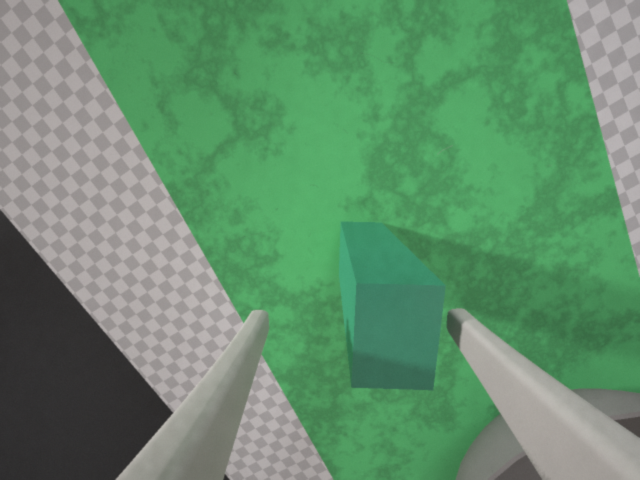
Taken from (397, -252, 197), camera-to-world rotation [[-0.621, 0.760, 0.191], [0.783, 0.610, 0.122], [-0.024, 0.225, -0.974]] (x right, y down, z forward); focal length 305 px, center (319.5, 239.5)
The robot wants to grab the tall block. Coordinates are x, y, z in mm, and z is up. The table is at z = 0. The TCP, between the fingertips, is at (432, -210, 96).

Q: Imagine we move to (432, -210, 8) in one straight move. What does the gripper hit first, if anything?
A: The tall block

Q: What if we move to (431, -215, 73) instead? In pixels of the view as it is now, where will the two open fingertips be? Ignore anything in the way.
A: (270, 288) and (419, 287)

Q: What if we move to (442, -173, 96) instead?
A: (329, 395) and (498, 395)
